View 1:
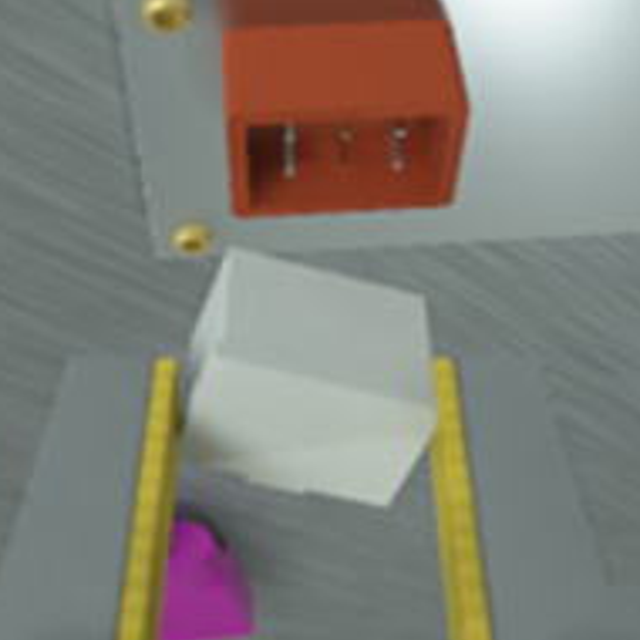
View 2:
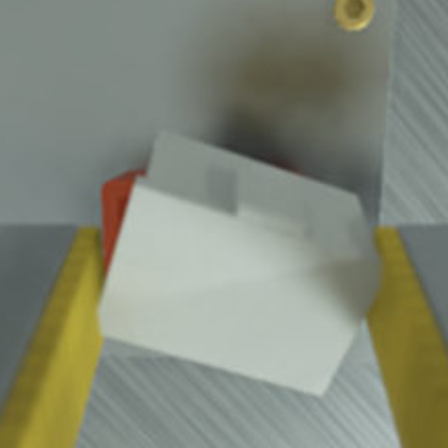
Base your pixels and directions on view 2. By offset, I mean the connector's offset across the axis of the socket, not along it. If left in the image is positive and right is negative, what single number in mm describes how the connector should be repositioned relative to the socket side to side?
+5.6 mm
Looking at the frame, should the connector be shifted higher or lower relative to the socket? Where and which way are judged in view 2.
Lower
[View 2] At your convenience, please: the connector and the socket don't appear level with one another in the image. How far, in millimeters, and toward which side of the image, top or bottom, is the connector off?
Toward the top, 7.0 mm
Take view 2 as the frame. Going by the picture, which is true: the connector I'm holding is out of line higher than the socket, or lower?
higher
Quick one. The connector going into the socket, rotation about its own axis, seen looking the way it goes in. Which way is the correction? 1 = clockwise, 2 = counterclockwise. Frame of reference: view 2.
2
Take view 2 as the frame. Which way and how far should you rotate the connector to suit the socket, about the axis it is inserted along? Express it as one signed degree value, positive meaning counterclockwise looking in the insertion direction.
+19°
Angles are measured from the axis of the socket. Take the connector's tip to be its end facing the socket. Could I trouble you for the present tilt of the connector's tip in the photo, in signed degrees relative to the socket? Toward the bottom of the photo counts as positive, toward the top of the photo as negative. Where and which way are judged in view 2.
-16°
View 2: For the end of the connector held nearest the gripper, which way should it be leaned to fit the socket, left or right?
left
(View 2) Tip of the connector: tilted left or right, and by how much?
Left by 4°
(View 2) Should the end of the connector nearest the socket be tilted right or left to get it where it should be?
right
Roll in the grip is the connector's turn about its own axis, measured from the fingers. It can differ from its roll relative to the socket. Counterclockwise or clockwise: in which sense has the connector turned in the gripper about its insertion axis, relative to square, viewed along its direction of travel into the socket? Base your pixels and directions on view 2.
Clockwise
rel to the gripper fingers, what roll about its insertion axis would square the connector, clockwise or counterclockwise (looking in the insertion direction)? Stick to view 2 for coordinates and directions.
counterclockwise
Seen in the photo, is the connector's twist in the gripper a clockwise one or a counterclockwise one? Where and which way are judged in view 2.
It's a clockwise twist.
